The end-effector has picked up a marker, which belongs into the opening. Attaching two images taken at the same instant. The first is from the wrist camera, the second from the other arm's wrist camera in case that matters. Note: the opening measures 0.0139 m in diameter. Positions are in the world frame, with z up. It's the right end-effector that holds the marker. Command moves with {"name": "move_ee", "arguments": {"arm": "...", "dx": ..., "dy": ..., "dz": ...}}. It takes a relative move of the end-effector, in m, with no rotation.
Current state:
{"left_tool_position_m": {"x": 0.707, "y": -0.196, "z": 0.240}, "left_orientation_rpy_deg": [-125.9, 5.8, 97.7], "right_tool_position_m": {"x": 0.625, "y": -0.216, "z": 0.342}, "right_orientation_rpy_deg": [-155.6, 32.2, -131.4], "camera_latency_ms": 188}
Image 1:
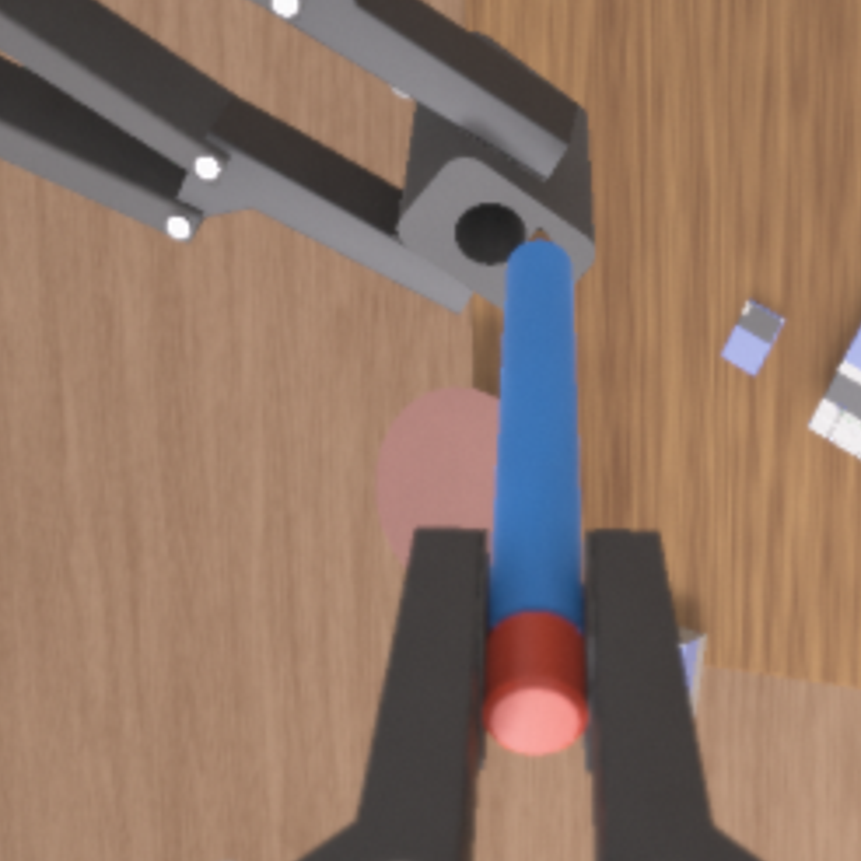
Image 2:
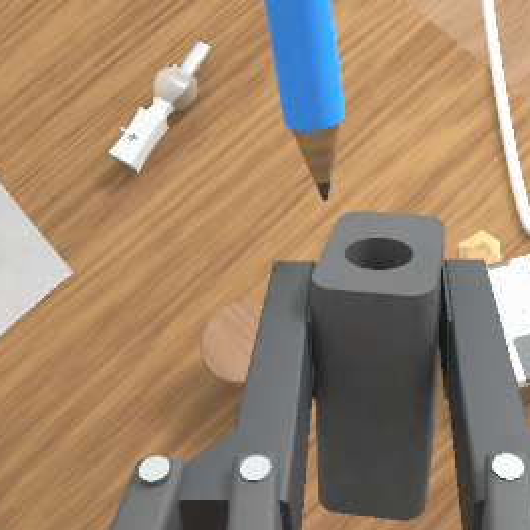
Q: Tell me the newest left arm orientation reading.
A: [-125.9, 5.8, 97.7]
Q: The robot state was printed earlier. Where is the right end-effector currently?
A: {"x": 0.625, "y": -0.216, "z": 0.342}
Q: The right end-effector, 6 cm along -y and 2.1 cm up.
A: {"name": "move_ee", "arguments": {"arm": "right", "dx": 0.000, "dy": -0.060, "dz": 0.021}}
